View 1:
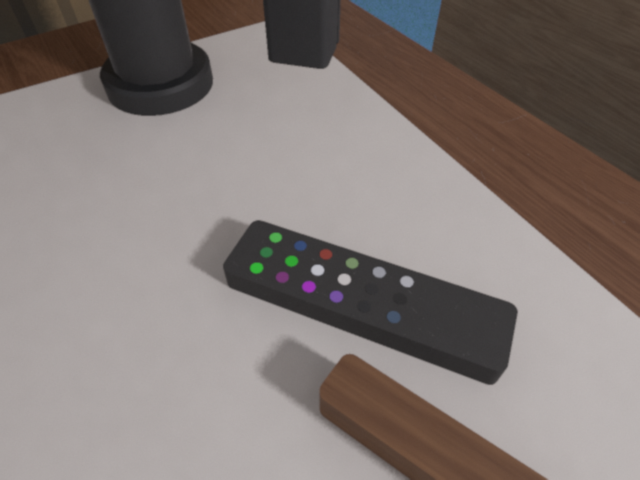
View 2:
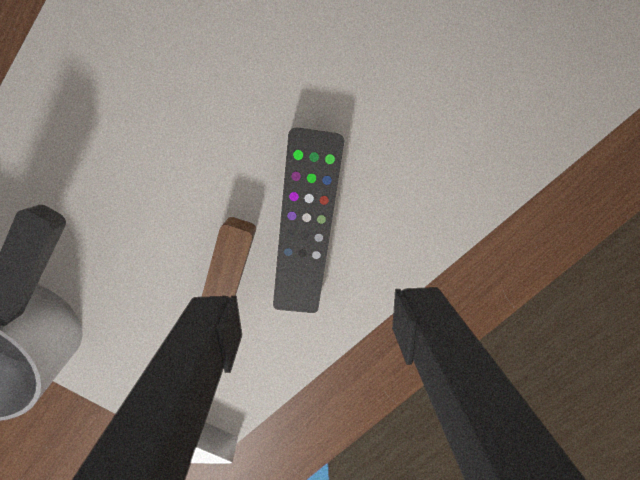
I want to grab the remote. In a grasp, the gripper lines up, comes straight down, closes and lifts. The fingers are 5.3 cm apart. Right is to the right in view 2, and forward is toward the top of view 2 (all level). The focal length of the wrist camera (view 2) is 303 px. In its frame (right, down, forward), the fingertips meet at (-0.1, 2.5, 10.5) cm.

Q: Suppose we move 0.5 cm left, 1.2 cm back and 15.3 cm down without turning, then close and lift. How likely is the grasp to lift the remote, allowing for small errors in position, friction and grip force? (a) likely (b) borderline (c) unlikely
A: a

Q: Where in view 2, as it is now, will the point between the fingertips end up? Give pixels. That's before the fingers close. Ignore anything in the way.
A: (306, 216)

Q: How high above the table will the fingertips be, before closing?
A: 1.0 cm
